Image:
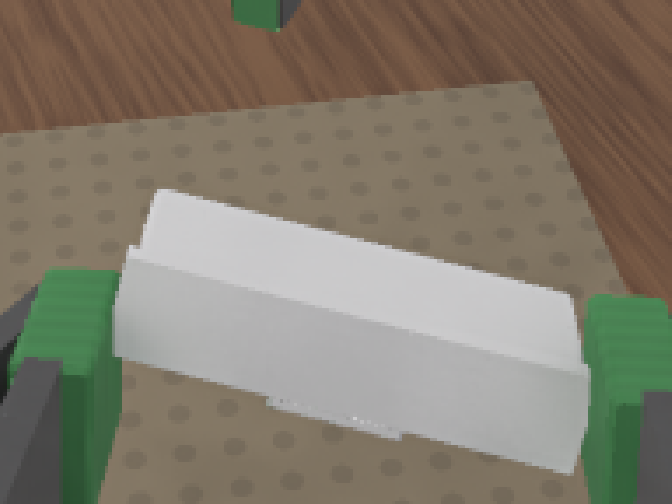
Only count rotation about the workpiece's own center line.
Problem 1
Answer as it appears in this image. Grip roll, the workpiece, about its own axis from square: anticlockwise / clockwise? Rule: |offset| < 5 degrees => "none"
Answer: clockwise
